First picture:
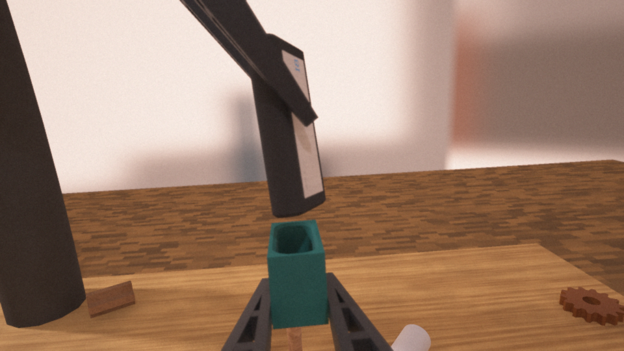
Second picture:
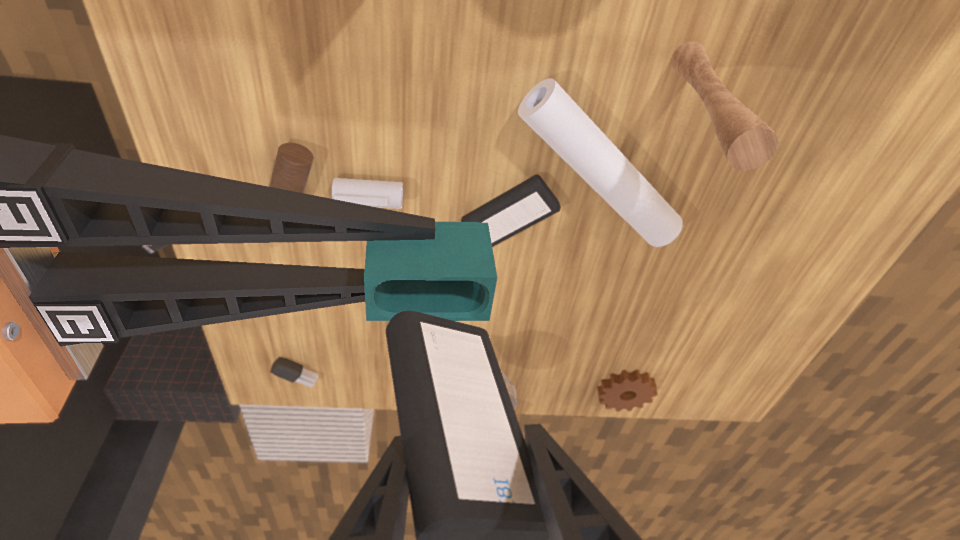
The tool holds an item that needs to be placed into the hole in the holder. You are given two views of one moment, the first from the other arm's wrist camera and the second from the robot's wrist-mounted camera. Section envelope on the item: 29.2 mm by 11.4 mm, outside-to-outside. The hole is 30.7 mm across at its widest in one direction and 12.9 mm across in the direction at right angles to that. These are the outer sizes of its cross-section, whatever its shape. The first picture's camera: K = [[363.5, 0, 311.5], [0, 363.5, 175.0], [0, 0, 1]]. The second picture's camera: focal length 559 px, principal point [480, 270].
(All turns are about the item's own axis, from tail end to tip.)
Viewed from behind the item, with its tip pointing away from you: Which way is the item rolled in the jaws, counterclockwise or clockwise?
Clockwise
